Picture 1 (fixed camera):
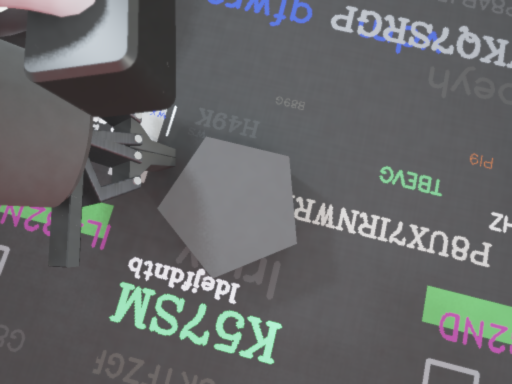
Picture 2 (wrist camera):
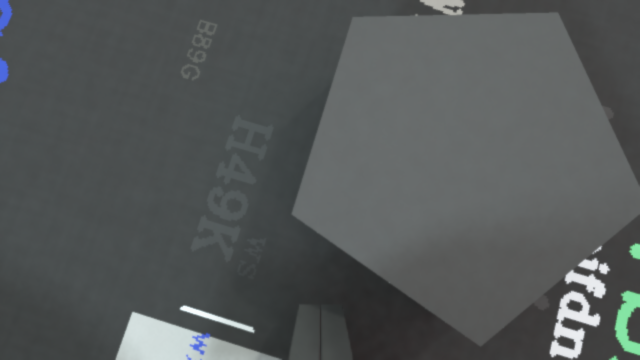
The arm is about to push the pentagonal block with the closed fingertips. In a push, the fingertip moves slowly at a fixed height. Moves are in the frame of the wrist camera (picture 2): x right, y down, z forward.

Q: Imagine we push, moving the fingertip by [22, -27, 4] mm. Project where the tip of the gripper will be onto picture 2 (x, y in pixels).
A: [393, 235]

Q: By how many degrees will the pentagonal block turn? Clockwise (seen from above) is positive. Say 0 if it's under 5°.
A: 0
